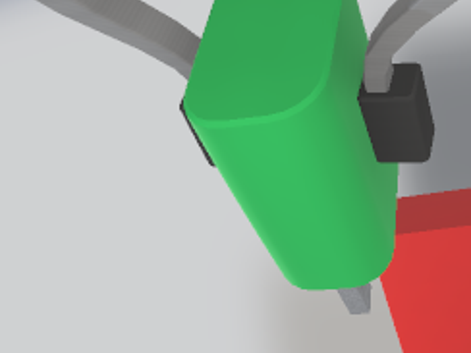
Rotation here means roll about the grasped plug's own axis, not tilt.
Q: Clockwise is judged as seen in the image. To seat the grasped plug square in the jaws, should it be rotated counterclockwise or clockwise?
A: clockwise
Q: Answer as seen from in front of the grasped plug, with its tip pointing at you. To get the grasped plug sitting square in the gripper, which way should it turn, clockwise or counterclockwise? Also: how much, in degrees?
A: 6° counterclockwise
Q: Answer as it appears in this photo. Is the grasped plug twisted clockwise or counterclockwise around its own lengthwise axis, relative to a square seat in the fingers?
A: counterclockwise
